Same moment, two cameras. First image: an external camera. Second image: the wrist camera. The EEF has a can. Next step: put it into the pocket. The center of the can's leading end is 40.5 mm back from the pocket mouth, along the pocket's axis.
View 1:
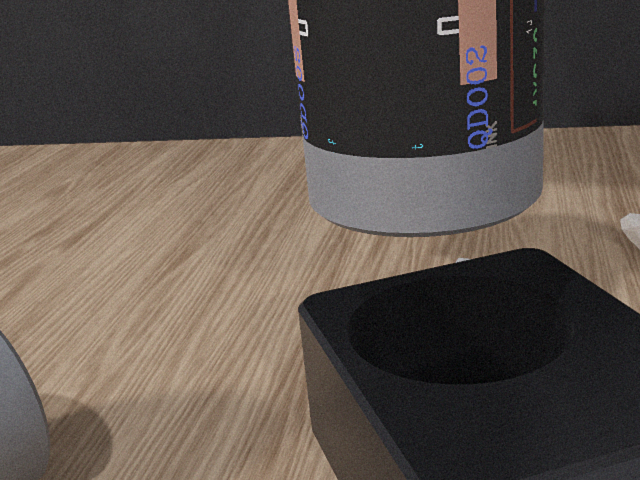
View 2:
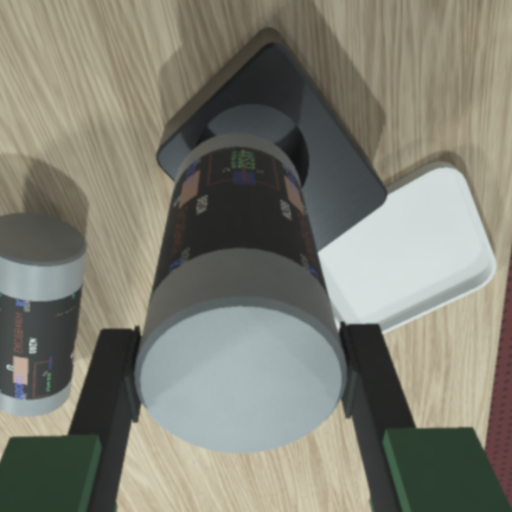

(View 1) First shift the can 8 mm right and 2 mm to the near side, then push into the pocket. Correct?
Yes. It's already straight, so go ahead.
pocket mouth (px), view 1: x=457, y=323
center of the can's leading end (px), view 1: x=423, y=195
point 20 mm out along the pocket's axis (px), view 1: x=455, y=262
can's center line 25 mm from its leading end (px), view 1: x=419, y=108
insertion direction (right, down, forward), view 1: [0.09, 0.92, 0.38]
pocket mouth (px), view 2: x=251, y=166
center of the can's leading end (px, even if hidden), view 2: x=237, y=197
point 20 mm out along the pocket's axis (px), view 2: x=252, y=179
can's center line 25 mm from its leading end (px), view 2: x=237, y=218
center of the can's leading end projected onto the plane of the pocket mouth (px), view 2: x=236, y=168
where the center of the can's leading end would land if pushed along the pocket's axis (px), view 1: x=430, y=321
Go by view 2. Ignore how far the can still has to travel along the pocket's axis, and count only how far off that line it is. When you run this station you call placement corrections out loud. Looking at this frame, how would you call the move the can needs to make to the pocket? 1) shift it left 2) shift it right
2
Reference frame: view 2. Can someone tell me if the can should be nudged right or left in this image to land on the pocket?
It should be nudged right.
